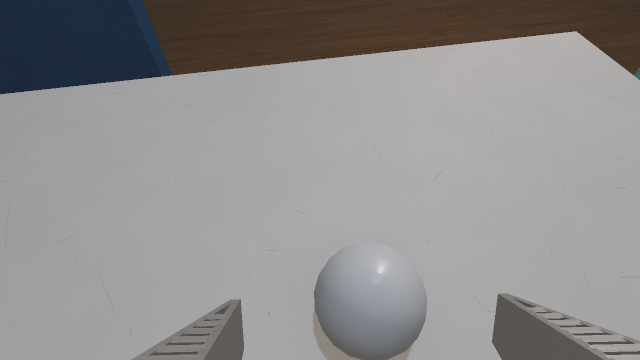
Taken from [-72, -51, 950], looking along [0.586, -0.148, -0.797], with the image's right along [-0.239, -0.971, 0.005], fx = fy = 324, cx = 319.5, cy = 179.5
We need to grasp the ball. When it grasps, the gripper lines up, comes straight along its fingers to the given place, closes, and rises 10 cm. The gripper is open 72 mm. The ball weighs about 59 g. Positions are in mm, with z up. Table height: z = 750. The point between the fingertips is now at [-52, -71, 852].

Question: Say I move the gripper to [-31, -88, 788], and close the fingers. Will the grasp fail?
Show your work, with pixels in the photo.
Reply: Open fingertips: [297, 301] and [444, 298]
Their height above the table: 38 mm
Way in: clear.
The fingers overlap it by 19 mm from their tips.
Width at the pads: 53 mm
Once gripped, the pads press on it about 20° from head-on.
Weight: about 59 g
Center of mass: [369, 298]
The pads can hold that.
Answer: No
